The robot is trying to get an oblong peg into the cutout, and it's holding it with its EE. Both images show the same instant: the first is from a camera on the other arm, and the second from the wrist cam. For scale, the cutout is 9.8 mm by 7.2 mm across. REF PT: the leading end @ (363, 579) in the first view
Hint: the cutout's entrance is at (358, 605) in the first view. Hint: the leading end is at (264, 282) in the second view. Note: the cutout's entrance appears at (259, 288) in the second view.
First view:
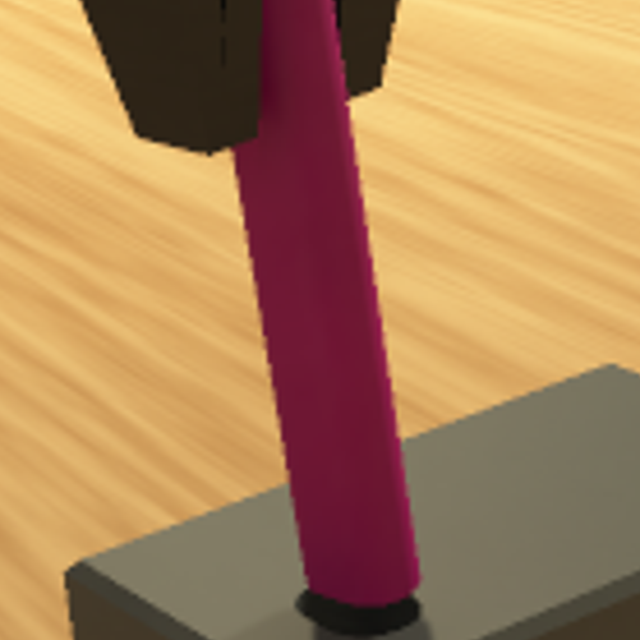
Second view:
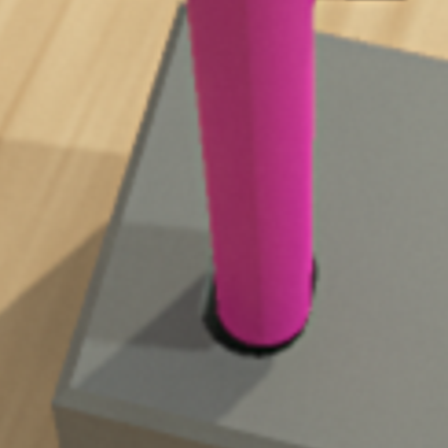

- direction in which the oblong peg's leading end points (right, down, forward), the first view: [0.17, 0.90, 0.40]
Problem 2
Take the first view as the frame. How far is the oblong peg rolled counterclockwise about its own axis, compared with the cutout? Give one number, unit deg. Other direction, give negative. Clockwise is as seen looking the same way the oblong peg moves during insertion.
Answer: +11.6
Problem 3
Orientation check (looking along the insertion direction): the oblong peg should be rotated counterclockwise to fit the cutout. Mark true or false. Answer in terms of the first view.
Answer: False
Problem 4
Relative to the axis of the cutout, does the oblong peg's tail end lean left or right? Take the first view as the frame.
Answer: left
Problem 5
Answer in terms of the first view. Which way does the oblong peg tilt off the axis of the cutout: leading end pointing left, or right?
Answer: right
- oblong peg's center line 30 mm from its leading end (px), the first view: (296, 170)
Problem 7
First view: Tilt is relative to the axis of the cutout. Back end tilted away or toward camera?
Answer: toward
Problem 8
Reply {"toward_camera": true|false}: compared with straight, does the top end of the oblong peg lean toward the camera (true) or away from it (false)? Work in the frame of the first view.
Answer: {"toward_camera": true}
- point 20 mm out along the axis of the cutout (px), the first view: (331, 335)
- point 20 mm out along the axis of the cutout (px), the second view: (276, 137)
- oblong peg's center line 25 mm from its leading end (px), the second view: (255, 70)
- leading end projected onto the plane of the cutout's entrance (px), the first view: (365, 606)
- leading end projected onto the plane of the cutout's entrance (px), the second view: (263, 295)
